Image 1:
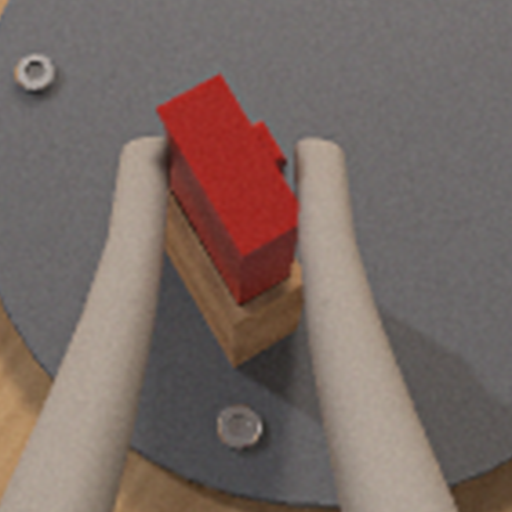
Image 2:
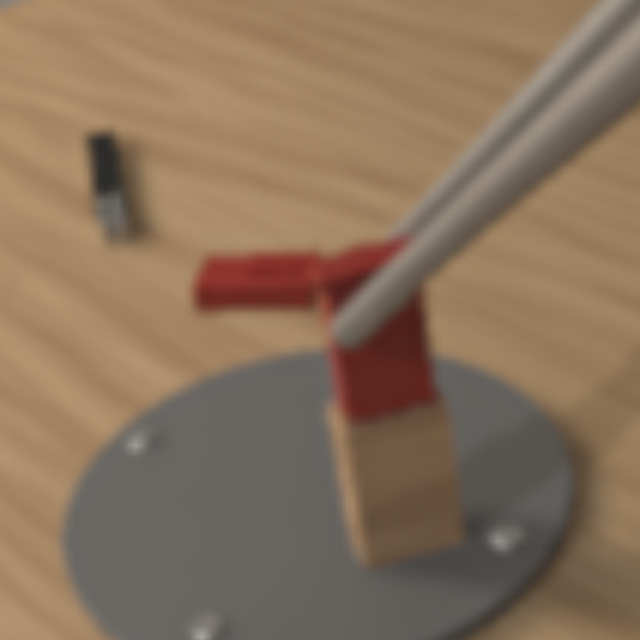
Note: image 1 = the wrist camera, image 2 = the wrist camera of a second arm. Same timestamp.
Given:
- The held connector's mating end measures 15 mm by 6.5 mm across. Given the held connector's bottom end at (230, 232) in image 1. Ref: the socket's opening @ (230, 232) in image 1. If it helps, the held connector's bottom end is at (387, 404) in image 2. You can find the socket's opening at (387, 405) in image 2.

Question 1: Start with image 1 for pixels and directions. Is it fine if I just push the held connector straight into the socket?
Yes. It's lined up and straight, so slide it straight in.
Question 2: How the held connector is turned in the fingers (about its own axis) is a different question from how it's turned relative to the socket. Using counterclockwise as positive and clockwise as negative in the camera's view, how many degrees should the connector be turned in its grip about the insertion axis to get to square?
-30°
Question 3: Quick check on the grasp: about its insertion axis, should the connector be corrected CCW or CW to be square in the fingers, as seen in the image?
CW
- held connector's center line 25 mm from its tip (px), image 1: (231, 169)
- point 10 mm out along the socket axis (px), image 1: (230, 209)
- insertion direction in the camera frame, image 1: [-0.03, 0.40, 0.91]
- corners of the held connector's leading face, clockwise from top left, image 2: (337, 405), (425, 381), (437, 402), (348, 427)
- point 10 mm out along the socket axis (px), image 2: (380, 354)
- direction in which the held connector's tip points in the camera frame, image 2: [0.15, 0.75, 0.65]
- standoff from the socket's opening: 0 mm
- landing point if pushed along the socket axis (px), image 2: (387, 404)
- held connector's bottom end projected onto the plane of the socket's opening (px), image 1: (230, 232)
